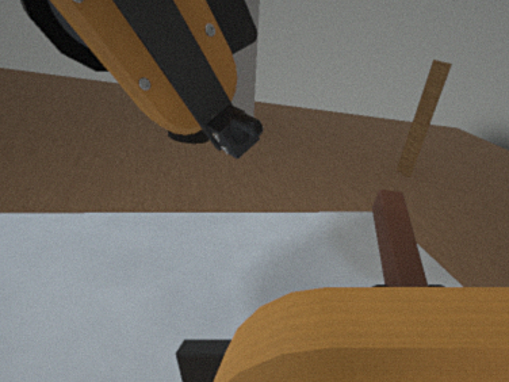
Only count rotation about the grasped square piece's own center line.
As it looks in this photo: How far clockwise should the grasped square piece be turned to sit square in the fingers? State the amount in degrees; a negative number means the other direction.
-9

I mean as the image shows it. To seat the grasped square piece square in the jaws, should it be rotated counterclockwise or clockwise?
counterclockwise
